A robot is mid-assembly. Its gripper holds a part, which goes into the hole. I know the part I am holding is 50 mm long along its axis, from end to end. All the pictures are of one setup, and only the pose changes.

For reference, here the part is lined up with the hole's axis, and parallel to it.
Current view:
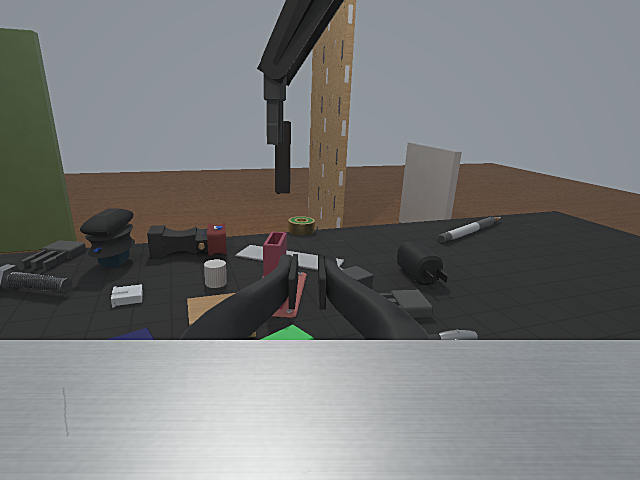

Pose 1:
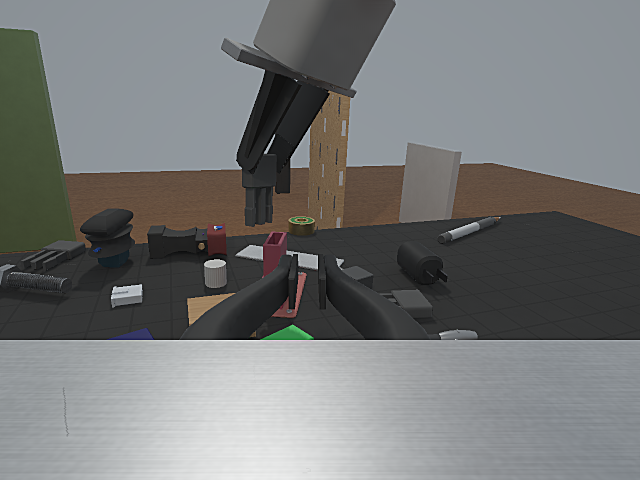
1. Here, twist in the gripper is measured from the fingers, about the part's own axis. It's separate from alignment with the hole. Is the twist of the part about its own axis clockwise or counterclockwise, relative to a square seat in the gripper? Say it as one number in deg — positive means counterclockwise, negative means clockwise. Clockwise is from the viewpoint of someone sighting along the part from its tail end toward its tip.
0.0
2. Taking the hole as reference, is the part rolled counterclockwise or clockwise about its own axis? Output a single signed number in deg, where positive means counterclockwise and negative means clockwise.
-25.9
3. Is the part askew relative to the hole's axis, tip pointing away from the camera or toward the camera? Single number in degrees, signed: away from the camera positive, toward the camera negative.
-6.8
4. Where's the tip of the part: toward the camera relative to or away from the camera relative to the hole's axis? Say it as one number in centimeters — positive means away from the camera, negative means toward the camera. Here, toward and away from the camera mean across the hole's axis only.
0.16
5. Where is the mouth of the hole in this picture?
(275, 238)
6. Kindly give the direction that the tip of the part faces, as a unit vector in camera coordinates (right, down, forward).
[-0.05, 0.97, 0.23]
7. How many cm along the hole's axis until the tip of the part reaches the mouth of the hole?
1.03 cm

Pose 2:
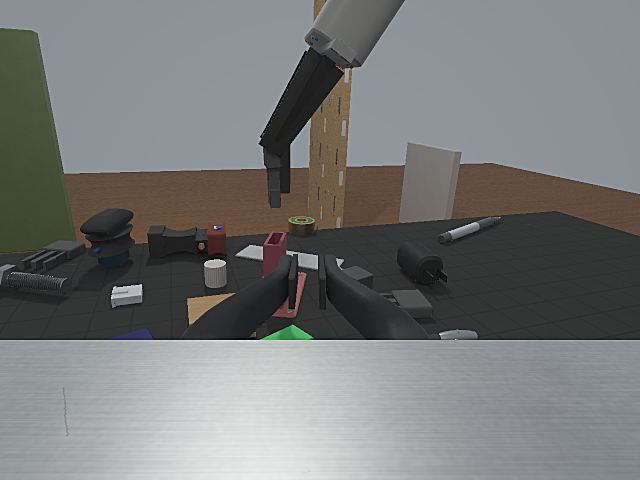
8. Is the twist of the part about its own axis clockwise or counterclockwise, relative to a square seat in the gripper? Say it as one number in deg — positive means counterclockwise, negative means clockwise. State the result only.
4.6
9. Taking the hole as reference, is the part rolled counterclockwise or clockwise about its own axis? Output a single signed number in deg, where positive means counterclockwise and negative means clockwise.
15.2
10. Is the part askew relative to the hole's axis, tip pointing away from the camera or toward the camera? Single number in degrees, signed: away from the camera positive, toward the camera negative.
-4.0
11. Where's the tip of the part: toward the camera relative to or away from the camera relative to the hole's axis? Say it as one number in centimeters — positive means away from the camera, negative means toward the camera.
0.23
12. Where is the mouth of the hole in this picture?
(275, 238)
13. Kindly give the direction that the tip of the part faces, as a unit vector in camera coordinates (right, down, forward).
[0.03, 0.96, 0.29]
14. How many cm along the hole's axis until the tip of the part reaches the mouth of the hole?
2.45 cm

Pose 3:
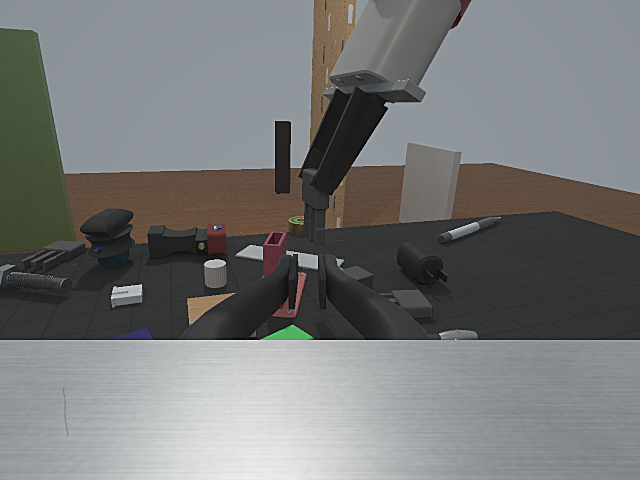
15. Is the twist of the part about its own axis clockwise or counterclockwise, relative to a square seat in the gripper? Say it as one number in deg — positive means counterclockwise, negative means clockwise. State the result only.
5.4
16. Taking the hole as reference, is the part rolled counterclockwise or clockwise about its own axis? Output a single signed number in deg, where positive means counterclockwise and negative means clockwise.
27.3
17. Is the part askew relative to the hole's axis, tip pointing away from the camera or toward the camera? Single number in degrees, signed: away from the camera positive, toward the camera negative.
0.0
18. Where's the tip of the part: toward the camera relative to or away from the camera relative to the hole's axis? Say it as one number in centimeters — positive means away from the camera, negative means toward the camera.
-0.46
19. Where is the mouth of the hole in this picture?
(275, 238)
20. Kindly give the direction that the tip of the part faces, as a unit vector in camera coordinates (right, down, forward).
[-0.03, 0.94, 0.35]
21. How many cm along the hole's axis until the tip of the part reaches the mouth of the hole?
0.01 cm

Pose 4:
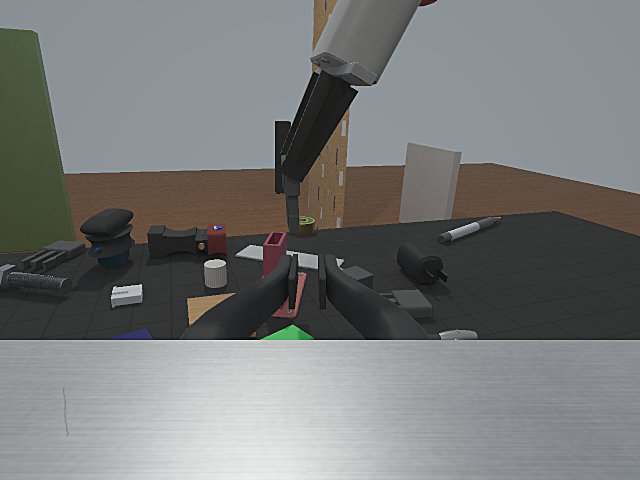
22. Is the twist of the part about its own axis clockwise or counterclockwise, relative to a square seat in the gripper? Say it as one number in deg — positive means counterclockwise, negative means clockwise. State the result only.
0.0
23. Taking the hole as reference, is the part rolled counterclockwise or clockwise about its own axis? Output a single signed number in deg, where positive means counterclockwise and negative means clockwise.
13.2
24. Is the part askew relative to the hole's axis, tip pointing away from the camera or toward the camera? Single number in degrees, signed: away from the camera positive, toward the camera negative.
2.2
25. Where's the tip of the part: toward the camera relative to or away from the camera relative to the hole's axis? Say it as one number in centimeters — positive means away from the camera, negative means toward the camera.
-0.19
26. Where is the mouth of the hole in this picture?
(275, 238)
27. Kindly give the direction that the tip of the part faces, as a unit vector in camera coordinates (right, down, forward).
[0.04, 0.92, 0.39]
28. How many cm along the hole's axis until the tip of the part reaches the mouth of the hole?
0.91 cm

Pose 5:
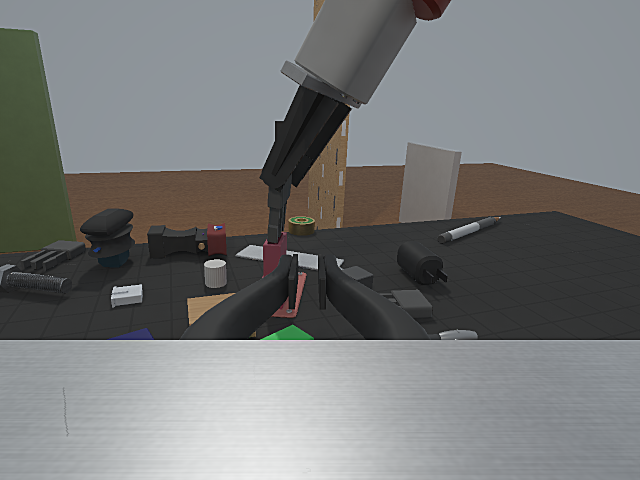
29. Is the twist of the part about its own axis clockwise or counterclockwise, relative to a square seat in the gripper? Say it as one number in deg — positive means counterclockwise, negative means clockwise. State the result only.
10.4
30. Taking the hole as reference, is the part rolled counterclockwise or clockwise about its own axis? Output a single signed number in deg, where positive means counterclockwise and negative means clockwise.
-3.8
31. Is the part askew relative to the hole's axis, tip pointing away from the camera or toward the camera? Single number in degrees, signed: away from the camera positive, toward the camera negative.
8.1
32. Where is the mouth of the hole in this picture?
(275, 238)
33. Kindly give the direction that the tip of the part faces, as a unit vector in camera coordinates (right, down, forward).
[-0.13, 0.88, 0.46]
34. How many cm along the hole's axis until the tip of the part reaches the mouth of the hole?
0.21 cm

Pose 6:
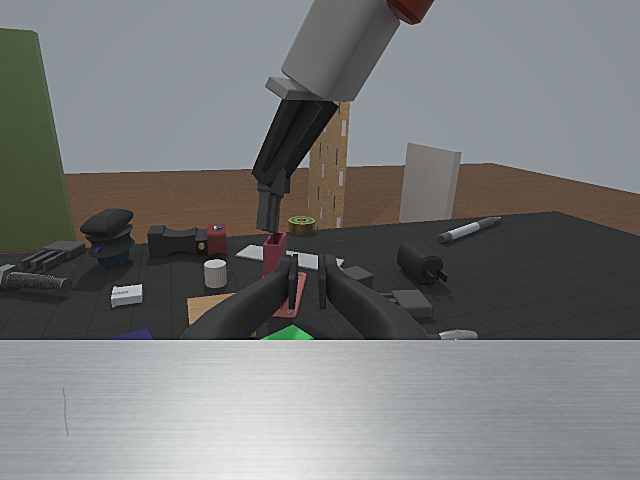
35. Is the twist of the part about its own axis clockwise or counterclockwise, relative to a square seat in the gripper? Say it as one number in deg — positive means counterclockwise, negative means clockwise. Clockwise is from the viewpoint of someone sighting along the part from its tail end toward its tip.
1.2
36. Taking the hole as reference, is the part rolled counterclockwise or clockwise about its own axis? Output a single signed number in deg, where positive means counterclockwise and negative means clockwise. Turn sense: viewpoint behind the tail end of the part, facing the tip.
-14.1
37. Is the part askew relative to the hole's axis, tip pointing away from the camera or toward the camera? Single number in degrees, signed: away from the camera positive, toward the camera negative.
-24.2
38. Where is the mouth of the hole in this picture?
(275, 238)
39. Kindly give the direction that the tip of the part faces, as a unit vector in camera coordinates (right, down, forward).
[-0.08, 0.99, -0.08]
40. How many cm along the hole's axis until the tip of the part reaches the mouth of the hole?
0.56 cm

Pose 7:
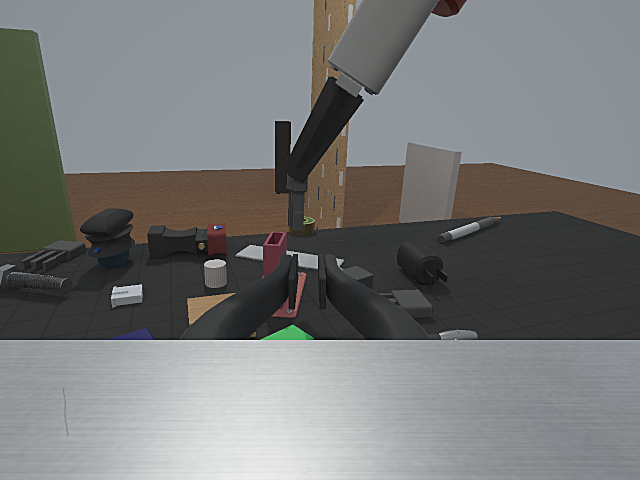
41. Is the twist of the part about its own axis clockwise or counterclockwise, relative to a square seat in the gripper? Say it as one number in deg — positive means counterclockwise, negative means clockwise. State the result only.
18.3
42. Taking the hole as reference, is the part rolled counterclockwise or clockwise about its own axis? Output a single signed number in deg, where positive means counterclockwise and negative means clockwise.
18.2
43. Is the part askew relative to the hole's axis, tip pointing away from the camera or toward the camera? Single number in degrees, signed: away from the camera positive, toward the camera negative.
-9.3
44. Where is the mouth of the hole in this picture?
(275, 238)
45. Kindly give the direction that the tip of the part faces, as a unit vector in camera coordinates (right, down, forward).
[-0.04, 0.98, 0.19]
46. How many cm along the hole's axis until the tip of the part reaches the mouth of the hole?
0.82 cm
